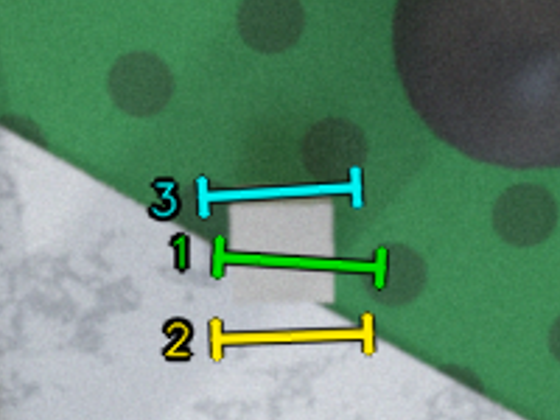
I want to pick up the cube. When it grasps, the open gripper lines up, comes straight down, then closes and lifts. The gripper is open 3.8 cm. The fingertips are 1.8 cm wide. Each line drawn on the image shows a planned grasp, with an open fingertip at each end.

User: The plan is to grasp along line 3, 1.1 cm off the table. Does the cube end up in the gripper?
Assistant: Yes.
